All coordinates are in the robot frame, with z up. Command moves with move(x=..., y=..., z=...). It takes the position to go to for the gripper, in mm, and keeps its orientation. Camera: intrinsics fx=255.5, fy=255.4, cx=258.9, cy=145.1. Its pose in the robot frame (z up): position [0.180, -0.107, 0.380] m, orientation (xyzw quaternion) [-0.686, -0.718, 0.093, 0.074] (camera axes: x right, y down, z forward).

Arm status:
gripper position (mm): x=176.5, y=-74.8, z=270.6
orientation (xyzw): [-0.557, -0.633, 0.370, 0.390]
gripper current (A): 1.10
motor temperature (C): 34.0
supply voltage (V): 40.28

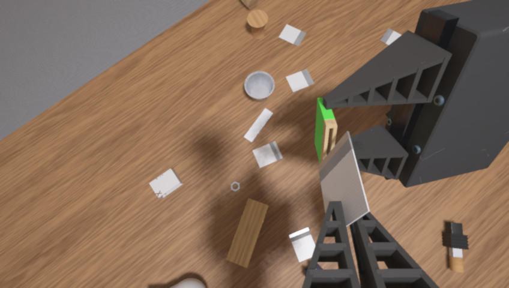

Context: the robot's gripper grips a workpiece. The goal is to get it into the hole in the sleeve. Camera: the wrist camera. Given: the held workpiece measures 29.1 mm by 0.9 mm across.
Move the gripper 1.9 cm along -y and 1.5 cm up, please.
move(x=176.5, y=-93.8, z=285.6)
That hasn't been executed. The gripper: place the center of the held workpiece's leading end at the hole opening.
move(x=175.1, y=-74.6, z=263.3)
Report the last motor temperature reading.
34.0 C
